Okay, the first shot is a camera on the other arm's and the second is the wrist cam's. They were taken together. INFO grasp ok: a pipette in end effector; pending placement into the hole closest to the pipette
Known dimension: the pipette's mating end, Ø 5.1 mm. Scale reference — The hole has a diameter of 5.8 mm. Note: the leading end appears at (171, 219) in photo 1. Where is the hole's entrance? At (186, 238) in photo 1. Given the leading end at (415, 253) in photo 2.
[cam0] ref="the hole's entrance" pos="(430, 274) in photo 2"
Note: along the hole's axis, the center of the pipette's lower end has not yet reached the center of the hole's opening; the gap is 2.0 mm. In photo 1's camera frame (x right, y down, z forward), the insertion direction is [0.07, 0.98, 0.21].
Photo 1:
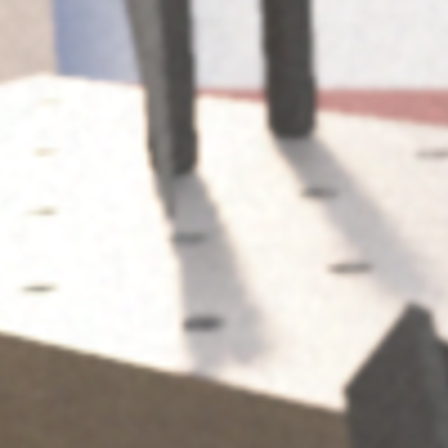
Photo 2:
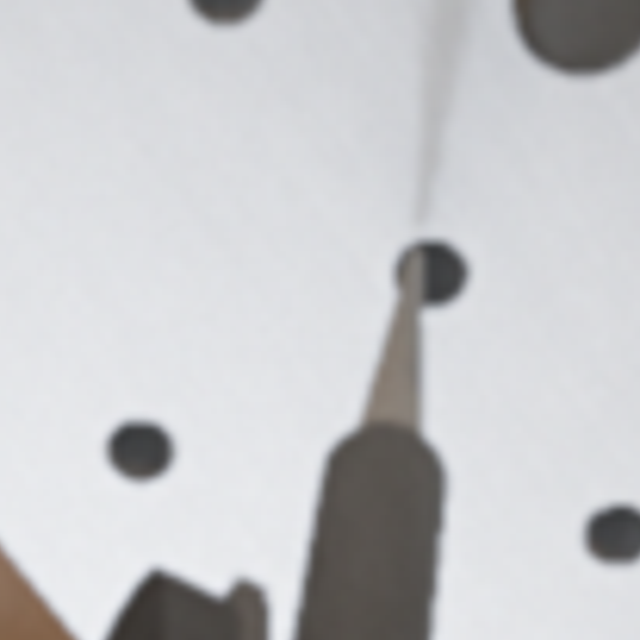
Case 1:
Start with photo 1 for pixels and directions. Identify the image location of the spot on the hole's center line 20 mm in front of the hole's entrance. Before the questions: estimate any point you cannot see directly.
(177, 81)
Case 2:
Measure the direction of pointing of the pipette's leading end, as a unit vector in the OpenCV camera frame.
[0.14, 0.97, 0.17]
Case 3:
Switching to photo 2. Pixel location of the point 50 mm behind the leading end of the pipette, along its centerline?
(369, 588)
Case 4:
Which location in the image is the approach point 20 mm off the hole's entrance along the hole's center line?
(436, 404)
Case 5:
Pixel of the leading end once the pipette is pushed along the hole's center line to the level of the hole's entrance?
(415, 241)
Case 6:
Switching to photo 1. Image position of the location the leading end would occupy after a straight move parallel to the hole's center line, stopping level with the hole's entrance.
(172, 234)
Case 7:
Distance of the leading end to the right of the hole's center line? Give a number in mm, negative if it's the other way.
-1.7
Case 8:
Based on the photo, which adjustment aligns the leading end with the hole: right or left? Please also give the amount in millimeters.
Right, 1.7 mm
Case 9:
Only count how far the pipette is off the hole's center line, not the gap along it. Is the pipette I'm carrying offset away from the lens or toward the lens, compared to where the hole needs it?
It's offset away from the lens.
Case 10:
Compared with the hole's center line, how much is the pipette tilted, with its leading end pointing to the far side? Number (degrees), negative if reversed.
-2
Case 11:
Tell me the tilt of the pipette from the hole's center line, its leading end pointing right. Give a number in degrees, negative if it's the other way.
4
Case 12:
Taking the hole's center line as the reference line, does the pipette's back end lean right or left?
Left
